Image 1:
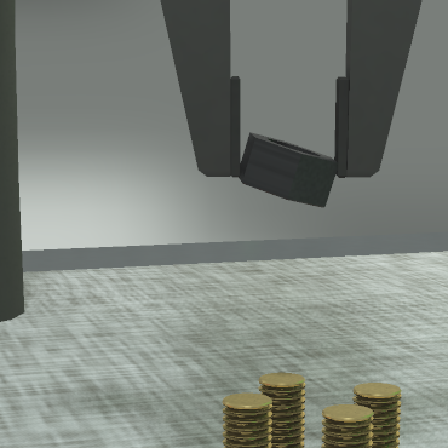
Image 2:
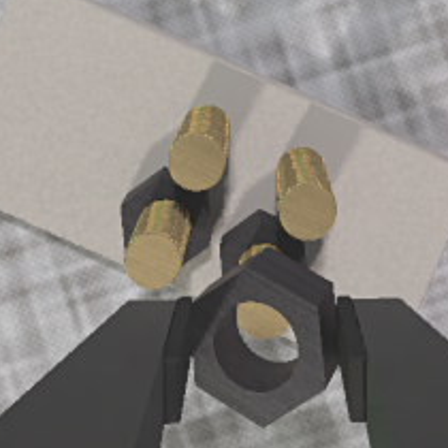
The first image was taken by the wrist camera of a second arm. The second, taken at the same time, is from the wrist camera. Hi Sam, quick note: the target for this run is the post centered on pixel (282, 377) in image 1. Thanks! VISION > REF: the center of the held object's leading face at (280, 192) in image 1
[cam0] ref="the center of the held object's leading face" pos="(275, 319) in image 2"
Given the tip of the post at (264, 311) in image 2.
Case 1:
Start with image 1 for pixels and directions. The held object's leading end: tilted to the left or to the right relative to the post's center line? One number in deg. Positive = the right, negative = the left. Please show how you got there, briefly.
Leading end at (280, 192)
10 mm back along its center line: (293, 148)
If it were straight, that would be at (280, 146)
The difference has a component of 13.2 px to the right
At about 4.54 px/mm, that's 13.2 / 4.54 = 2.9 mm
Its tail end leans asin(2.9 / 10) = 17° that way, so its leading end points to the left
Final answer: -17
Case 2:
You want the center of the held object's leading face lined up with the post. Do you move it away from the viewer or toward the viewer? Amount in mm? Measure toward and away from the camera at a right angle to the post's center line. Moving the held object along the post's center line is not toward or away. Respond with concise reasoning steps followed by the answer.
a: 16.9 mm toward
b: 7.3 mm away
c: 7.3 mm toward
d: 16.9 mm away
Image 1: leading end at (280, 192), post at (282, 377)
Image 2: leading end at (275, 319), post at (264, 311)
Let g be the gap along the axis, d the offset away from image 1's camera, and s the offset to the right in image 1
s ≈ -0.9 mm
In image 1 it looks 41.3 mm out along the axis: 0.97 g + 0.25 d = 41.3
In image 2 it looks 1.2 mm out along the axis: 0.36 g + 0.93 d - 0.04 s = 1.2
Solving: g = 46.9 mm, d = -16.9 mm
Final answer: d
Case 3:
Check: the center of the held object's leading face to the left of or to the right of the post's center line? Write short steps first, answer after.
Leading end at (280, 192), post at (282, 377)
Gap along the axis ≈ 47.0 mm
Pushed straight on, it lands at (278, 396)
Its miss has a component of 3.8 px to the left
Scale that way ≈ 4.16 px/mm
Offset = 3.8 / 4.16 = 0.9 mm
Final answer: left
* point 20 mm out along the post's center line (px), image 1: (283, 297)
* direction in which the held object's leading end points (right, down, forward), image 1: [-0.30, 0.91, 0.28]
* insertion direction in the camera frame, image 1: [-0.01, 0.96, 0.29]
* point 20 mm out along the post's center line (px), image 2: (264, 355)
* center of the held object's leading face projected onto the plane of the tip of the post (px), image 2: (272, 225)
